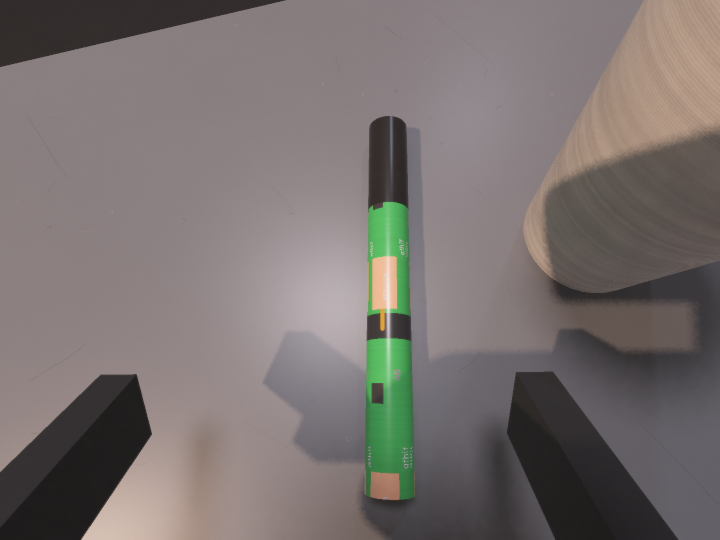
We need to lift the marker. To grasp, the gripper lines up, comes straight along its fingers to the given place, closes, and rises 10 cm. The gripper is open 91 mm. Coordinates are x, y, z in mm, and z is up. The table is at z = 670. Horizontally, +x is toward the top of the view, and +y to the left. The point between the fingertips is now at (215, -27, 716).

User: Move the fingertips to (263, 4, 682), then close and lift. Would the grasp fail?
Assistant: Yes.

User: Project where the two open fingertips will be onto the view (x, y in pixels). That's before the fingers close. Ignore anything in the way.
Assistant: (132, 270) and (376, 268)

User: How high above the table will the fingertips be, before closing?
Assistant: 12 mm

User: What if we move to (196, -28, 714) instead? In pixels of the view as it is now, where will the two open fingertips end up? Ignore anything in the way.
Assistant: (138, 488) and (517, 488)
